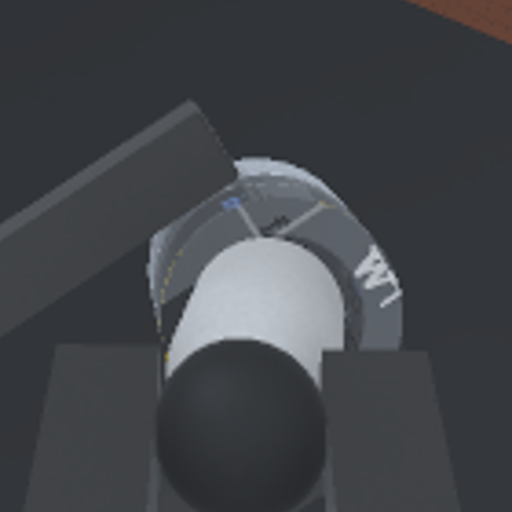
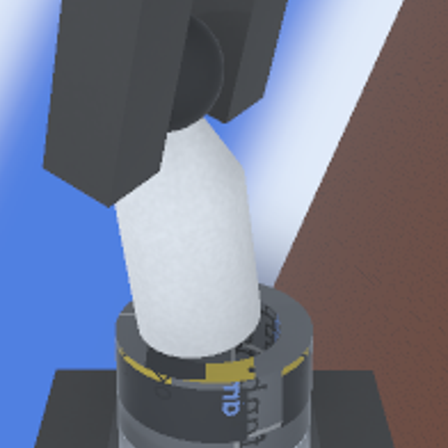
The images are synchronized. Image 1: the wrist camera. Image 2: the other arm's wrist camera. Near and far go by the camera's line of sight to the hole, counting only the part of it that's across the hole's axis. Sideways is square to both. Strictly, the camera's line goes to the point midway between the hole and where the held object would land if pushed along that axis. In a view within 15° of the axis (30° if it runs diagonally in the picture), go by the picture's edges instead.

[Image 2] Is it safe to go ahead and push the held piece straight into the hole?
No. Tilt the held piece's rear end 7° right and 9° to the far side, pivoting on its leading end. Move the held piece 1.9 mm right and 0.9 mm to the far side. Then slide it straight in.
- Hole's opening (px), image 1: (282, 319)
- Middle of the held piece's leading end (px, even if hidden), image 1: (267, 313)
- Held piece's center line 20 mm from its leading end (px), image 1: (255, 369)
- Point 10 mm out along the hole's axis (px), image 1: (295, 347)
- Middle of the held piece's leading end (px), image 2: (199, 317)
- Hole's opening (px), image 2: (213, 324)
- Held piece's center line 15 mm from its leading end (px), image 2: (185, 224)
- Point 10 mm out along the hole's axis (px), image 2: (213, 258)
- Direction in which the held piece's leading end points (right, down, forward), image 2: [0.12, 0.90, 0.42]
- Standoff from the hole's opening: 1.7 mm
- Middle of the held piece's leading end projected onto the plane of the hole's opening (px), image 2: (199, 328)
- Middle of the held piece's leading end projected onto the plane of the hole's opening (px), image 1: (265, 309)
